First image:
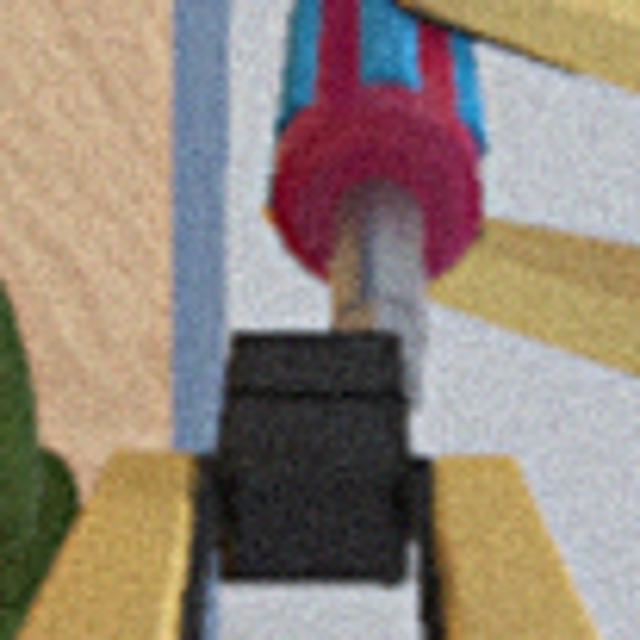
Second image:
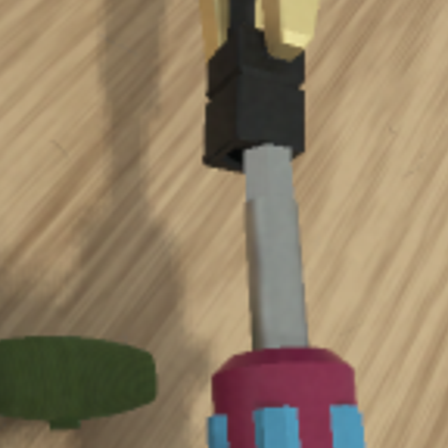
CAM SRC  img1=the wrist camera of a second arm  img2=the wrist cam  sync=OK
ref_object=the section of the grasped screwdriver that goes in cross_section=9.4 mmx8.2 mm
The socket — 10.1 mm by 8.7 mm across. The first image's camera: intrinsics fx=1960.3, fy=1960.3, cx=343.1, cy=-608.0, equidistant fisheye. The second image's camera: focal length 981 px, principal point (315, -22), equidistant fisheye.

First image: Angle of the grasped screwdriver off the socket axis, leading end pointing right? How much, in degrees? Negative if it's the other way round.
-1

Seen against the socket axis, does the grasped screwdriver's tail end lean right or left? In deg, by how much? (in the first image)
1° right

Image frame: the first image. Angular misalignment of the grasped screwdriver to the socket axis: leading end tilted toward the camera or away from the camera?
Away

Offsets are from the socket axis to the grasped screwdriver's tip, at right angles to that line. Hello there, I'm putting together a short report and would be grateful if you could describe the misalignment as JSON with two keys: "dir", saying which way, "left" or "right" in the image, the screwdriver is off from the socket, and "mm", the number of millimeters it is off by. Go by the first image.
{"dir": "right", "mm": 6}

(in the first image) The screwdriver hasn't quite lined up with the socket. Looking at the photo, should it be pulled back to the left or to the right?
It should be pulled back to the left.
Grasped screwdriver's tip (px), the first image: (377, 392)
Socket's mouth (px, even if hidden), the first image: (314, 395)
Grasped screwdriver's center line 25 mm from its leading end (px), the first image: (377, 266)
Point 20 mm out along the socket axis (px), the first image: (316, 304)
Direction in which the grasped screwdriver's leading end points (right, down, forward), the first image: [-0.01, 0.04, -1.00]
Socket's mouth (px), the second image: (252, 159)
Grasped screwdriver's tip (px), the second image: (267, 151)
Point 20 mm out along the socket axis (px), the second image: (250, 264)
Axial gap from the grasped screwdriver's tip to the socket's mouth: 0 mm
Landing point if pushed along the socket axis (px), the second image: (267, 149)
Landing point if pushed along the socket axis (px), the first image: (377, 394)
